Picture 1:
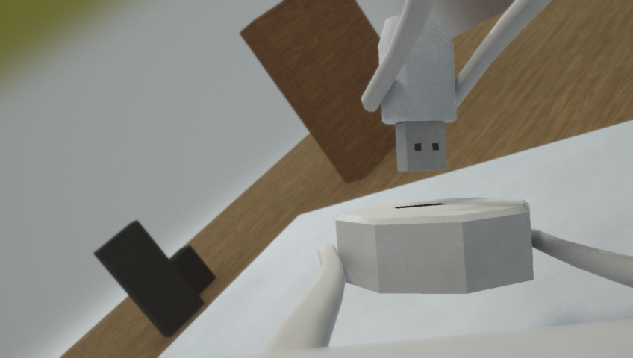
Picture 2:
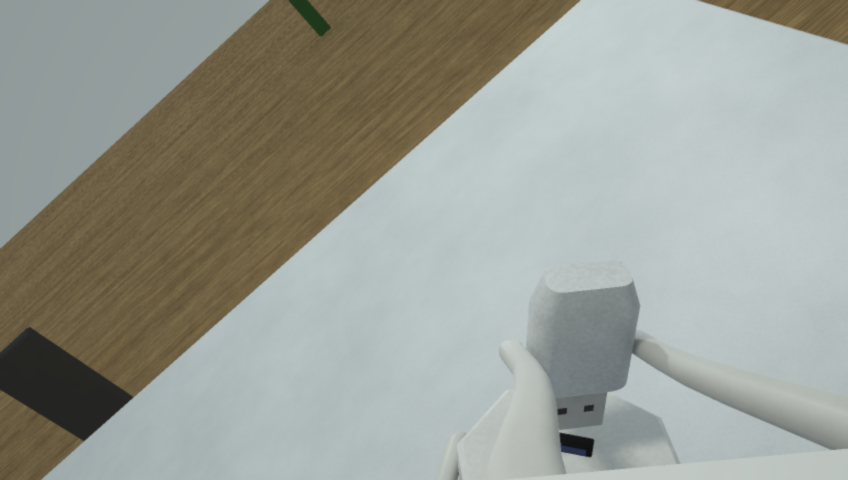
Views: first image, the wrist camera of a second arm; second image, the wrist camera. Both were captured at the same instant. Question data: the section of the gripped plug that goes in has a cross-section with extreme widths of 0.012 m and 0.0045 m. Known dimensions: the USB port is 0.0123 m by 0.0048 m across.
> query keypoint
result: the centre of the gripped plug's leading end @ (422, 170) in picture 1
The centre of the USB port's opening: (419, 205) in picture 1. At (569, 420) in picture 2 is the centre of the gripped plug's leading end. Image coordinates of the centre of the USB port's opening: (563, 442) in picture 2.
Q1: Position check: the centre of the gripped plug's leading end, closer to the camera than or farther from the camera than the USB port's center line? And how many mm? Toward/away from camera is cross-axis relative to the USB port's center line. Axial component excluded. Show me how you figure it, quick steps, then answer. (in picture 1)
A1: Picture 1: tip at (422, 170), USB port at (419, 205)
Picture 2: tip at (569, 420), USB port at (563, 442)
Let g be the gap along the axis, d the offset away from picture 1's camera, and s the offset to the right in picture 1
s ≈ 1.3 mm
In picture 1 it looks 8.6 mm out along the axis: 1.0 g + 0.09 d = 8.6
In picture 2 it looks 4.4 mm out along the axis: 0.61 g + 0.76 d - 0.25 s = 4.4
Solving: g = 8.7 mm, d = -0.7 mm
So: Closer, 0.7 mm

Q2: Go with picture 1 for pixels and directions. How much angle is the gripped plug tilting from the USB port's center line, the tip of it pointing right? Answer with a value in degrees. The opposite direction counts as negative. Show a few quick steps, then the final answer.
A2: Tip at (422, 170)
30 mm back along its center line: (416, 49)
If it were straight, that would be at (413, 48)
The difference has a component of 2.4 px right
At about 4.13 px/mm, that's 2.4 / 4.13 = 0.6 mm
Its rear end leans asin(0.6 / 30) = 1° that way, so its tip points left
So: -1

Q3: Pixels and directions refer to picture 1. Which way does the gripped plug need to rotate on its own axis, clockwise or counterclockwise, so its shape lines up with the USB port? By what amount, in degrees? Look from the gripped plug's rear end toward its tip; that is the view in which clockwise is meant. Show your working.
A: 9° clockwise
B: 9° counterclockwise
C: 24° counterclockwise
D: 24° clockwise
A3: Across its tip, its midline runs from (402, 171) to (441, 169)
Matched to the USB port, that would run from (398, 171) to (446, 169)
So it's rolled about 24° counterclockwise
So: D

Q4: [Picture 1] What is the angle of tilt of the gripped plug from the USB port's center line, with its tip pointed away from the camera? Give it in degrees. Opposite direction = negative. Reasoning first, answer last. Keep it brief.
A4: If it were straight, the gripped plug would be seen about 88° from end-on
It's seen about 91° from end-on
Its rear end leans 91 - 88 = 3° farther from the camera, so its tip points closer to the camera
So: -3

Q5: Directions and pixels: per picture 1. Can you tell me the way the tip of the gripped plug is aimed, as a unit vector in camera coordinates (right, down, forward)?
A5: [0.05, 1.00, -0.01]

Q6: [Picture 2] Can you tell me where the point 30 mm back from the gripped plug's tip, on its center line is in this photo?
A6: (583, 307)

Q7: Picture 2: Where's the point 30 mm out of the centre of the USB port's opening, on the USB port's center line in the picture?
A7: (569, 341)

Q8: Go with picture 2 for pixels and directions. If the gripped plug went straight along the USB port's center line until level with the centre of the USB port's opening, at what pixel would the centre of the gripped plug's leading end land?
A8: (567, 447)

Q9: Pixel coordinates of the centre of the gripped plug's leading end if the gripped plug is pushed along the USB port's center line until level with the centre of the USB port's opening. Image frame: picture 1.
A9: (424, 205)
